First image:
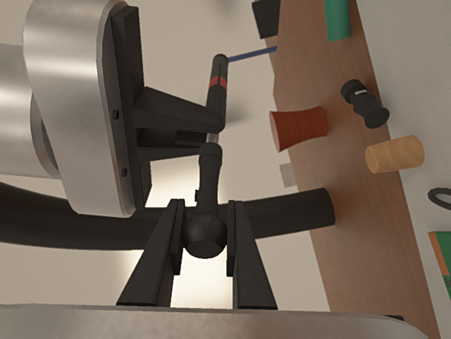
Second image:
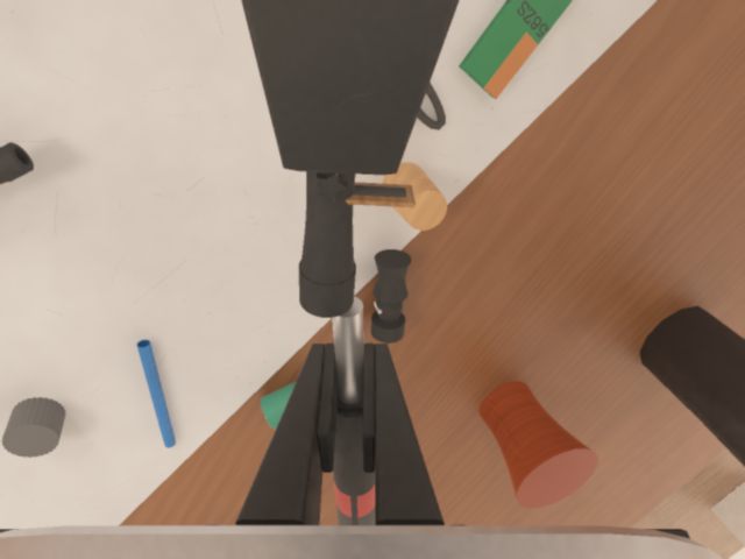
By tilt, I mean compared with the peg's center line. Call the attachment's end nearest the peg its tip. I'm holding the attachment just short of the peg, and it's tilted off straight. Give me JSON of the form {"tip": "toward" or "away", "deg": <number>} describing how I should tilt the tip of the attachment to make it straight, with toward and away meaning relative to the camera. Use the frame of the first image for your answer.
{"tip": "away", "deg": 5}
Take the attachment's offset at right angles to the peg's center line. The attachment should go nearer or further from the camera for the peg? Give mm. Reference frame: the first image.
Further, 4 mm.
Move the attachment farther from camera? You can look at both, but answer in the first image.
Yes
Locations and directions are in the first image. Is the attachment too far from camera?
No
